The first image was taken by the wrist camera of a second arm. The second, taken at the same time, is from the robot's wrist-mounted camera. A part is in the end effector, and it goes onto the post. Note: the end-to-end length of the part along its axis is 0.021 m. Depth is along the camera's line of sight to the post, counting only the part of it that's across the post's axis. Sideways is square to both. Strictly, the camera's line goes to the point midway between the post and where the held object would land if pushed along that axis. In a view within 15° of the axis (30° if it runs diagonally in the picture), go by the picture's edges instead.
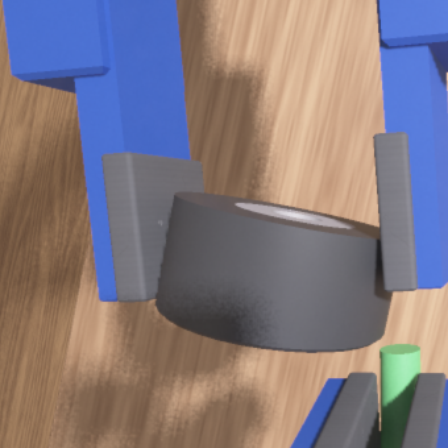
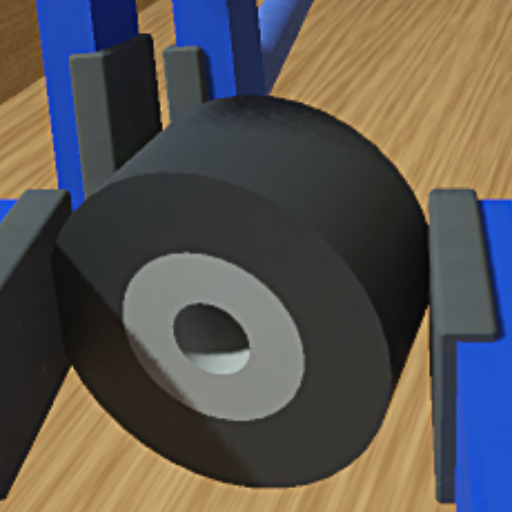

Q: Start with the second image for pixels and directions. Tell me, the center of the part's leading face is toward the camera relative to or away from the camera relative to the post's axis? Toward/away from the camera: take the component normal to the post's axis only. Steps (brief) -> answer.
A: The second image: leading end at (281,237), post at (146,262)
The first image: leading end at (277,317), post at (400,348)
Let g be the gap along the axis, d the offset away from the second image's camera, and s the offset to the right in the second image
s ≈ 16.3 mm
In the second image it looks -10.7 mm out along the axis: 0.62 g + 0.78 d - 0.07 s = -10.7
In the first image it looks 7.2 mm out along the axis: 0.97 g + 0.2 d + 0.16 s = 7.2
Solving: g = 8.7 mm, d = -19.2 mm
Final answer: Toward
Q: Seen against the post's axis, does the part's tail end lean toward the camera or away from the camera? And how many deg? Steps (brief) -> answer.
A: If it were straight, the part would be seen about 34° from end-on
It's seen about 41° from end-on
Its tail end leans 41 - 34 = 7° away from the camera, so its leading end points toward the camera
Final answer: Away, 7°
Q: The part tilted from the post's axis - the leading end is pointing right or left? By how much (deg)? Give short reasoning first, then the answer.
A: Leading end at (281,237)
20 mm back along its center line: (215,332)
If it were straight, that would be at (250,333)
The difference has a component of 31.6 px left
At about 8.52 px/mm, that's 31.6 / 8.52 = 3.7 mm
Its tail end leans asin(3.7 / 20) = 11° that way, so its leading end points right
Final answer: Right, 11°
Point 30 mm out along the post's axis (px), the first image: (399,212)
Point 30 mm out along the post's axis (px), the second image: (67,407)
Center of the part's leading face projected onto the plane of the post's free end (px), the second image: (292,204)
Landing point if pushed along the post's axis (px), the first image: (278,358)
